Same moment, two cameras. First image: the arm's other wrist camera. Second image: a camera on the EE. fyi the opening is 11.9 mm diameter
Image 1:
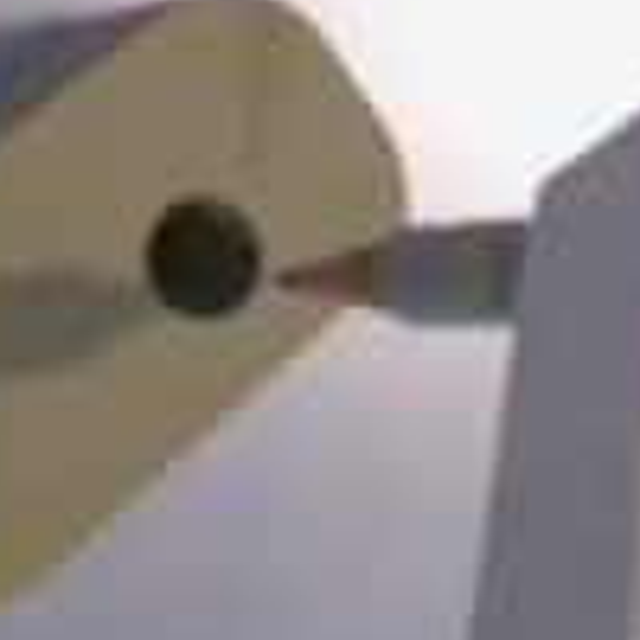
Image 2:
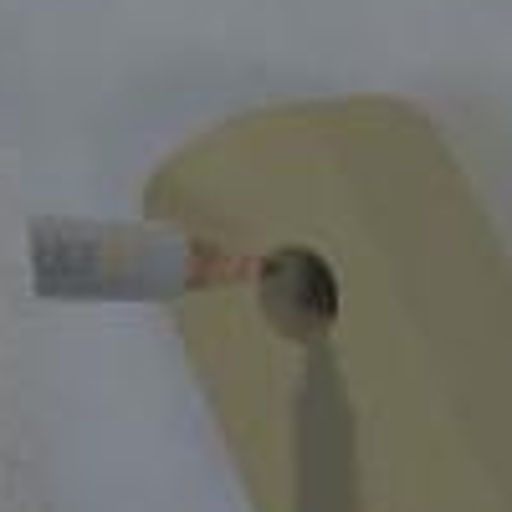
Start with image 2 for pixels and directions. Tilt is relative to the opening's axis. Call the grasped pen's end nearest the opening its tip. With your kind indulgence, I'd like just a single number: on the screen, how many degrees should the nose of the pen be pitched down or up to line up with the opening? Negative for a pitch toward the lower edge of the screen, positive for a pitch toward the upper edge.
+10°
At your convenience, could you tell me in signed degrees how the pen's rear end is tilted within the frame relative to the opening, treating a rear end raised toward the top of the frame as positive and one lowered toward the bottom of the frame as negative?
+10°
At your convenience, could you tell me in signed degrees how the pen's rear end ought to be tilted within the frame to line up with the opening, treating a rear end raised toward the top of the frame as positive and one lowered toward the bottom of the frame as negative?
-10°
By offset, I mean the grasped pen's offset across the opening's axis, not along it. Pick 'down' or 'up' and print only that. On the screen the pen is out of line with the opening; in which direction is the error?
up
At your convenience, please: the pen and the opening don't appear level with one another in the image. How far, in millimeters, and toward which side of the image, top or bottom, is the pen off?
Toward the top, 3.3 mm
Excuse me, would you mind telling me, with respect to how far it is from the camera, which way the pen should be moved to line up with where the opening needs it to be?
Farther from the camera
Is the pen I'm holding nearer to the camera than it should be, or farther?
It's nearer than it should be.
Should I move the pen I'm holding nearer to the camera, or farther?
I should move it farther.
